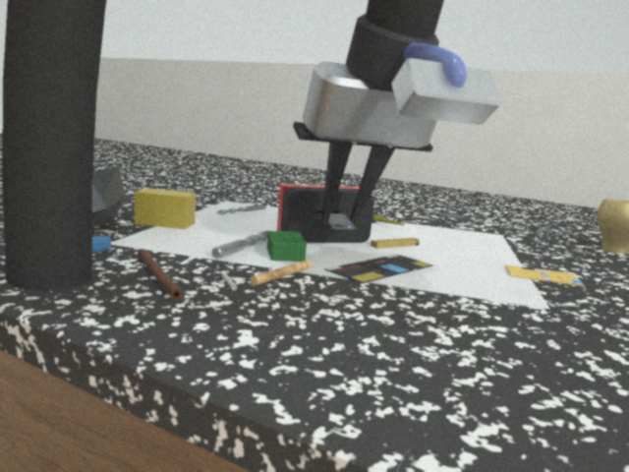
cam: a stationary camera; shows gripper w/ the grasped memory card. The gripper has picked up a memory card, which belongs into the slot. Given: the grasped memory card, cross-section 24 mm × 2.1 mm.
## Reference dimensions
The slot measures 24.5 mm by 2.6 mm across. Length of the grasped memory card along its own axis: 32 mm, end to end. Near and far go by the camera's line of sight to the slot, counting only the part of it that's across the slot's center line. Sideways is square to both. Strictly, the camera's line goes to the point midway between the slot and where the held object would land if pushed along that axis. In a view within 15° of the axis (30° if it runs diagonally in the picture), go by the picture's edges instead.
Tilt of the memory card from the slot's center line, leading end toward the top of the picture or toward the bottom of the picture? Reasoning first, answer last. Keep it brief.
Leading end at (333, 214)
30 mm back along its center line: (343, 227)
If it were straight, that would be at (344, 220)
The difference has a component of 6.4 px toward the bottom of the picture
At about 1.05 px/mm, that's 6.4 / 1.05 = 6.1 mm
Its back end leans asin(6.1 / 30) = 12° that way, so its leading end points toward the top of the picture
=> up
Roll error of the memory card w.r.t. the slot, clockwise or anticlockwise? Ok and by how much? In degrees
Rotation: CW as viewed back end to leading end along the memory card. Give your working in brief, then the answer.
Across its leading end, its midline runs from (322, 214) to (344, 215)
Matched to the slot, that would run from (322, 214) to (344, 214)
So it's rolled about 1° clockwise
=> clockwise, 1 degree
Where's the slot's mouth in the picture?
(328, 212)
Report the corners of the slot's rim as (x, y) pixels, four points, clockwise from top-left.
(317, 211), (339, 211), (339, 213), (317, 213)
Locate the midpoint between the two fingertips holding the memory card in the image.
(337, 223)
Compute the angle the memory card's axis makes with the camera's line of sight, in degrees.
31 degrees
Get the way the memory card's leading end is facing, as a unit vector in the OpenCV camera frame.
[-0.28, -0.46, 0.85]
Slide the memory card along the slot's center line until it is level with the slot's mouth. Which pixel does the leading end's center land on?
(328, 211)
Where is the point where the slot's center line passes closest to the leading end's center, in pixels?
(333, 215)
